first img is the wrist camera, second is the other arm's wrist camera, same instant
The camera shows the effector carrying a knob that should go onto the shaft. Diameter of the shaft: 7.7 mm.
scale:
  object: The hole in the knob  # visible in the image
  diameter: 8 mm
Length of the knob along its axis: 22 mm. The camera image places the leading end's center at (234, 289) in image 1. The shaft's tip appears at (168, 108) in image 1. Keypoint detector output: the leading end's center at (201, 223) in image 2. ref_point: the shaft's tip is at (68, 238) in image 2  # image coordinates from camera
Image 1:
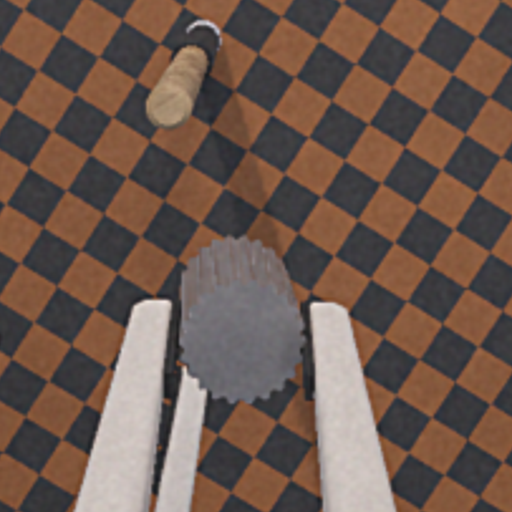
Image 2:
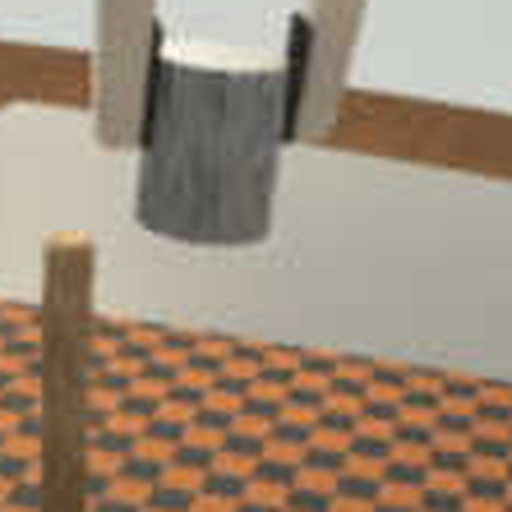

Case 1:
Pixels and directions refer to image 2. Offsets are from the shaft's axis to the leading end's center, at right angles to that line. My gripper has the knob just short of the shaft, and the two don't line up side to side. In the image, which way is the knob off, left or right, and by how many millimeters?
Right, 18 mm

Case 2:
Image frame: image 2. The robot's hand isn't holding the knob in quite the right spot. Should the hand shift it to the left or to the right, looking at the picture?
It should shift it to the left.

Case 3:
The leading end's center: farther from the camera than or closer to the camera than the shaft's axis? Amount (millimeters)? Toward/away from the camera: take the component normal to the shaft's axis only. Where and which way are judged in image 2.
Closer, 23 mm

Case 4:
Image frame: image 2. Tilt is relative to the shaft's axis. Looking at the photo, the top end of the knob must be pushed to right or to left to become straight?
left

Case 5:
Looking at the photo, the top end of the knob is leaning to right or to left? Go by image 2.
right
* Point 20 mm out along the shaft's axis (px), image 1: (158, 128)
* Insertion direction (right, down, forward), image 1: [-0.02, -0.06, 1.00]
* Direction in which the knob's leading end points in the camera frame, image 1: [-0.08, -0.06, 1.00]
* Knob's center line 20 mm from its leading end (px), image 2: (219, 72)
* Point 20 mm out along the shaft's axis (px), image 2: (70, 108)
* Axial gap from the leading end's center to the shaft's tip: 12 mm
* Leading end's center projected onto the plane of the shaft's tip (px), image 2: (196, 304)
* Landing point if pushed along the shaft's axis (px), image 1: (235, 267)

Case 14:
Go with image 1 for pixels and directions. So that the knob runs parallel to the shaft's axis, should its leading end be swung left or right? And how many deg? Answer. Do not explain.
Right, 4°

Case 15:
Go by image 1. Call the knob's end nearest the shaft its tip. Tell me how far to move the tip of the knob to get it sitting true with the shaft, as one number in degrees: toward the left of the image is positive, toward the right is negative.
-4°
